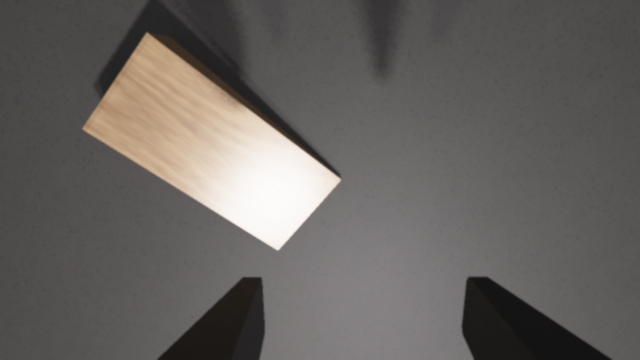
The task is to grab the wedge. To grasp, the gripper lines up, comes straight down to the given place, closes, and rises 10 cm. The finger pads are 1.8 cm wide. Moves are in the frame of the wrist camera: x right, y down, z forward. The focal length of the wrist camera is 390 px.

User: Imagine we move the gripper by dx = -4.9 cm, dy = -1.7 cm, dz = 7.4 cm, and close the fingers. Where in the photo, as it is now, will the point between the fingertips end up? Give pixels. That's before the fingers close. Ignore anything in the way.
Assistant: [239, 217]

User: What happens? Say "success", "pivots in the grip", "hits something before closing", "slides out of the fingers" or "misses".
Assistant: misses
